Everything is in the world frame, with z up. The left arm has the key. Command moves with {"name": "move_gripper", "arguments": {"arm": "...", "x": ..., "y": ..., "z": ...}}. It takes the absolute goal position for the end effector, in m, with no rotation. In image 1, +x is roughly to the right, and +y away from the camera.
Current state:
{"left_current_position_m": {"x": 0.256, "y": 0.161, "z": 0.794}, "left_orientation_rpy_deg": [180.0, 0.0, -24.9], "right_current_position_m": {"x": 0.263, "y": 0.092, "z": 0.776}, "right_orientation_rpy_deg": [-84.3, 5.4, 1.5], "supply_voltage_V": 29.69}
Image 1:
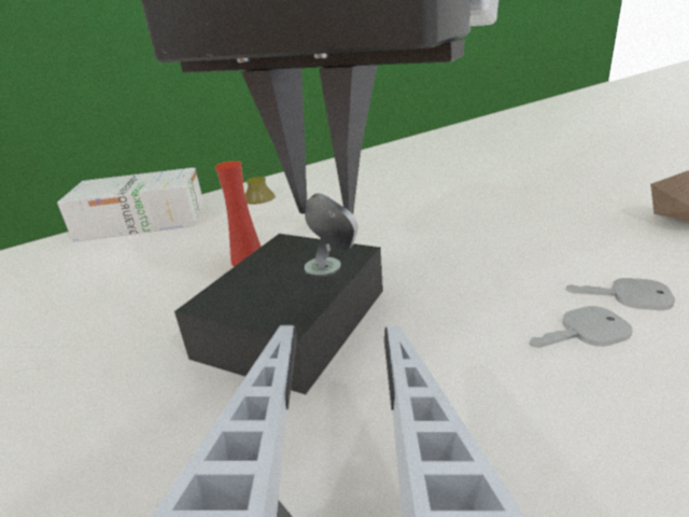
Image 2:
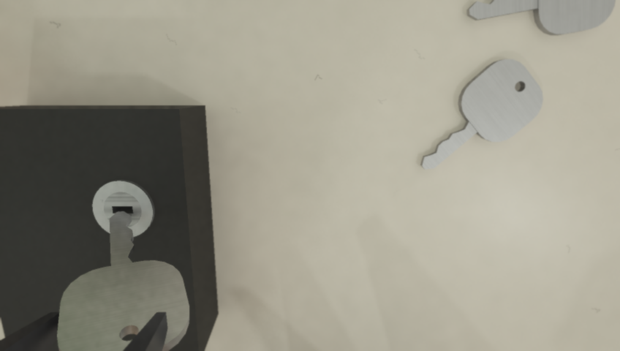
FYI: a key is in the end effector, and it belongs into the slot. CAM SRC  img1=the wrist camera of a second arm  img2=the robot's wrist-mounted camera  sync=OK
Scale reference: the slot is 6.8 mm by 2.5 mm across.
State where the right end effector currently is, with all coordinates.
{"x": 0.263, "y": 0.092, "z": 0.776}
